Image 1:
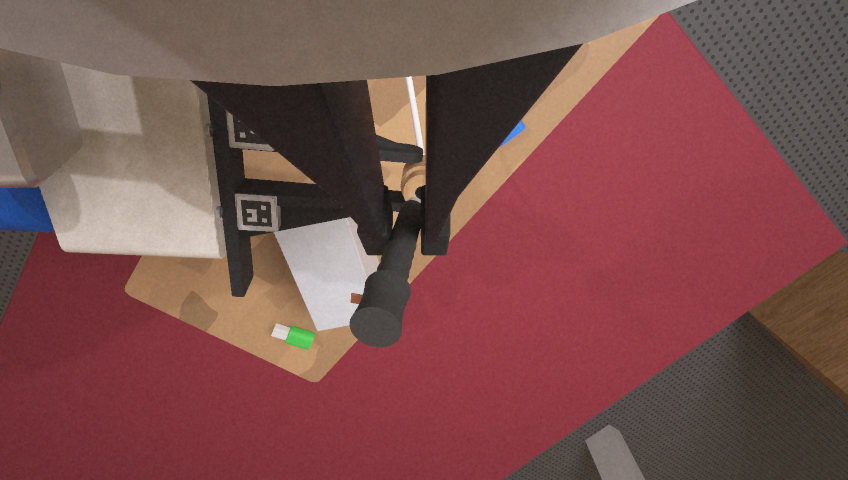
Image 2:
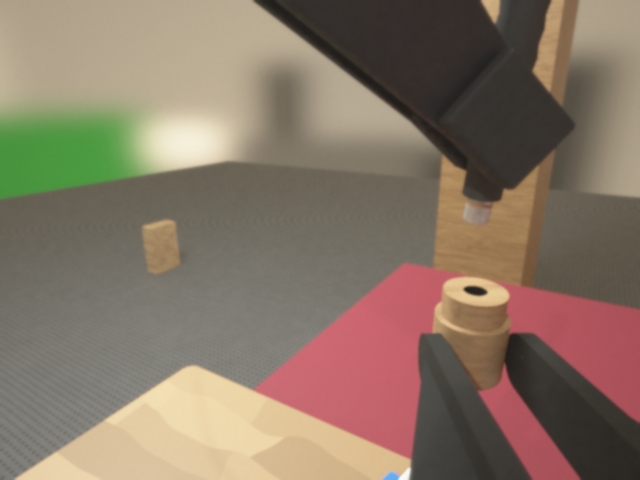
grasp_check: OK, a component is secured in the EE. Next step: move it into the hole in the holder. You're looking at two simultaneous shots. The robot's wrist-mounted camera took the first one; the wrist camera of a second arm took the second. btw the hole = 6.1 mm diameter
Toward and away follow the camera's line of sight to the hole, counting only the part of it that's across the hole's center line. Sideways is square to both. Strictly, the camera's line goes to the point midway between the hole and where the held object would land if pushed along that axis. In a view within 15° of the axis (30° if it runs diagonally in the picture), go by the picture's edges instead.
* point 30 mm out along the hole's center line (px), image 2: (491, 175)
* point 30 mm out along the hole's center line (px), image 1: (421, 224)
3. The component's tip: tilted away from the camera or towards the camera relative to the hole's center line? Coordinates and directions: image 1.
towards
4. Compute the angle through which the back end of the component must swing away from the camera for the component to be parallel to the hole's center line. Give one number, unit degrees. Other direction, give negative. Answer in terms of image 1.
-2
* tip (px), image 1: (414, 203)
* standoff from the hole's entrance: 20 mm
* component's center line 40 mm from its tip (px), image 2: (518, 28)
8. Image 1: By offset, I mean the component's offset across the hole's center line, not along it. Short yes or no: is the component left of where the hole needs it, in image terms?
Yes
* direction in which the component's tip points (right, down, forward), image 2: [-0.04, 0.89, 0.45]
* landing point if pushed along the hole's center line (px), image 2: (466, 296)
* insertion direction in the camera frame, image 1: [0.00, -0.48, 0.88]
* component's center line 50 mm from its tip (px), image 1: (389, 283)
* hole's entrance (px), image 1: (422, 193)
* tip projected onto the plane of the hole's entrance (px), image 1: (415, 184)
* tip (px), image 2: (476, 219)
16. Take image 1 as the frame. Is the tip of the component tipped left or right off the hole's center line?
right
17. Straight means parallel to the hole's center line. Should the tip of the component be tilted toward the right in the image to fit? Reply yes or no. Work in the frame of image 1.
no
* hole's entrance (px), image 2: (475, 290)
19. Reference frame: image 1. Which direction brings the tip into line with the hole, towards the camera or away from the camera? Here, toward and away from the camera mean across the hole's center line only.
away
